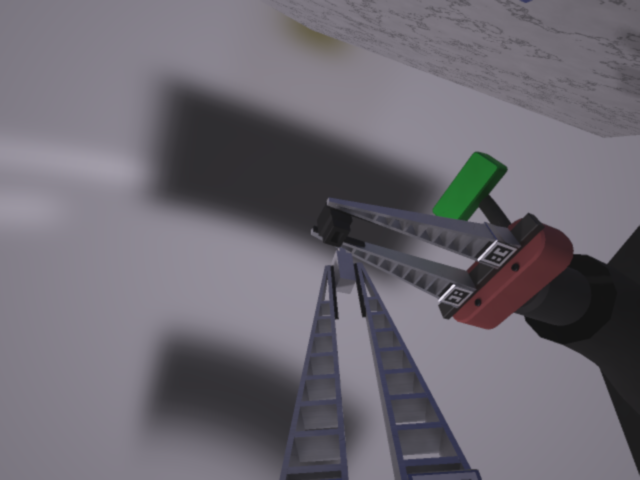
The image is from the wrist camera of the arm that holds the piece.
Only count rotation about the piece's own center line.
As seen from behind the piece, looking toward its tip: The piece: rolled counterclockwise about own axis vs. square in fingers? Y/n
No
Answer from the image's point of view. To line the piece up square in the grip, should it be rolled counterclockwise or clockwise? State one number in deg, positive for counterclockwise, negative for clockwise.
21
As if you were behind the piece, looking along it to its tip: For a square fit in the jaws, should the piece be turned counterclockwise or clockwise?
Counterclockwise
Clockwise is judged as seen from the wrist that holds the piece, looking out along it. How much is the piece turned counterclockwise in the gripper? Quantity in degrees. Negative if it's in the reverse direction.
-21
